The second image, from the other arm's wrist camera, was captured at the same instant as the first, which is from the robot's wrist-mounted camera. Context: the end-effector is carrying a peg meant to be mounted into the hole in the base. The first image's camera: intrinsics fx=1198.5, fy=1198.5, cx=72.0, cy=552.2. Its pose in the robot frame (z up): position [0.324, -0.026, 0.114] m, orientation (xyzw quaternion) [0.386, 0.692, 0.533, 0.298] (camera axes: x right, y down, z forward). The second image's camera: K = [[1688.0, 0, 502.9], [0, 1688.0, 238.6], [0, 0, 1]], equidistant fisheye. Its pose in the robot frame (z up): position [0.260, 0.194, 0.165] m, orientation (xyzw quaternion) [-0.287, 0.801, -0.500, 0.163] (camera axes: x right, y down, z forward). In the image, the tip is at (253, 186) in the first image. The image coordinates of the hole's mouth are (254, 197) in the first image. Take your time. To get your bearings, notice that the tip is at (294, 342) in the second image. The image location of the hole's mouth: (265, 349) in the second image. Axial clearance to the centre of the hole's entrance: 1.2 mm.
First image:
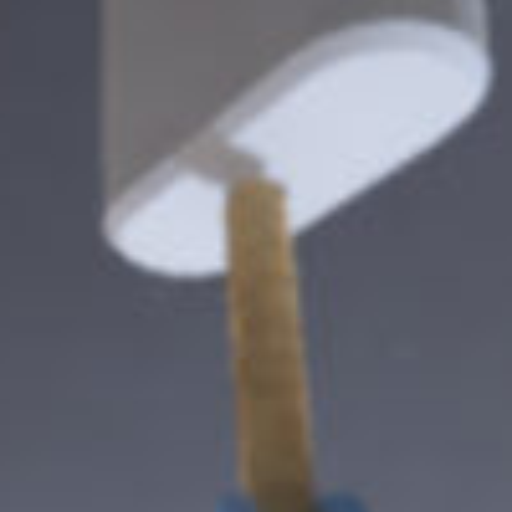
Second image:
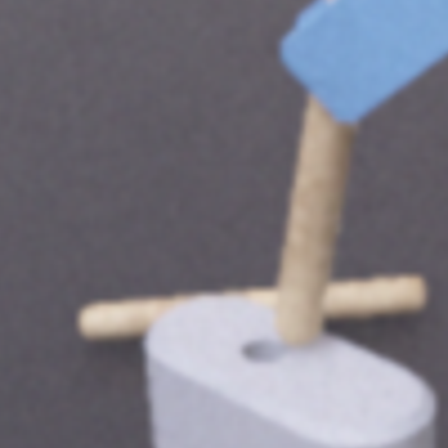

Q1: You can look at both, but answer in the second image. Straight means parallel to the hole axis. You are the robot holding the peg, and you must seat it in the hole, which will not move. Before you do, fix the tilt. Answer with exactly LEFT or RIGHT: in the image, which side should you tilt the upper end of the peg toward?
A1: LEFT
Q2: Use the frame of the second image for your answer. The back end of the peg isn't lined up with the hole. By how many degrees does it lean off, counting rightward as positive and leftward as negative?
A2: +10°
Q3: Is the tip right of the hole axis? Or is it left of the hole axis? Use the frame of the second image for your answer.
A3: right
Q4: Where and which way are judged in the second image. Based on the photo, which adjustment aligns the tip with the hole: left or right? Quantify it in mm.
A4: 4.2 mm left
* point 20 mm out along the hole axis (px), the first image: (262, 368)
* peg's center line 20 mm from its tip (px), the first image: (266, 345)
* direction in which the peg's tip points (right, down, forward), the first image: [0.00, -0.91, 0.42]
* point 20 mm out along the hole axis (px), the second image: (259, 223)
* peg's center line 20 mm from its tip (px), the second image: (314, 219)
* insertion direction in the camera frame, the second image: [-0.03, 0.89, 0.45]
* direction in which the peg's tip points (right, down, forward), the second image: [-0.20, 0.87, 0.46]
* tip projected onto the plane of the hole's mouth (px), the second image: (294, 349)
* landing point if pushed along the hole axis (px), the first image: (252, 175)
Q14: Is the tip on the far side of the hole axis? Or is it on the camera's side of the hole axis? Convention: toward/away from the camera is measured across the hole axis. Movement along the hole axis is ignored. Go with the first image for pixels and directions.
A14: camera's side
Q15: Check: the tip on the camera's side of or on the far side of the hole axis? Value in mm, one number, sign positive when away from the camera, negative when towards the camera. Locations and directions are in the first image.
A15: -4.2
